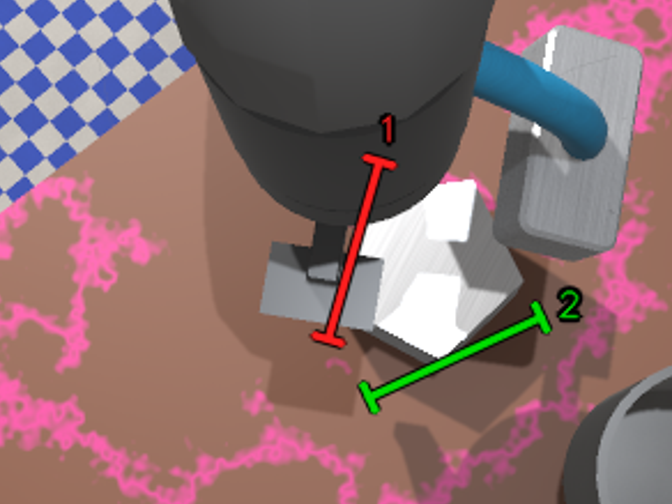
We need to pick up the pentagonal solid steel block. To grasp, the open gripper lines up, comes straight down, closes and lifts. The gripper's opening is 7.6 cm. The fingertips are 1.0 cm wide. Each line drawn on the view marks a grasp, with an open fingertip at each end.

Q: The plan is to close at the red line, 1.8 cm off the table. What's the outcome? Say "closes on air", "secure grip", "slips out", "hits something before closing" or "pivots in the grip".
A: slips out
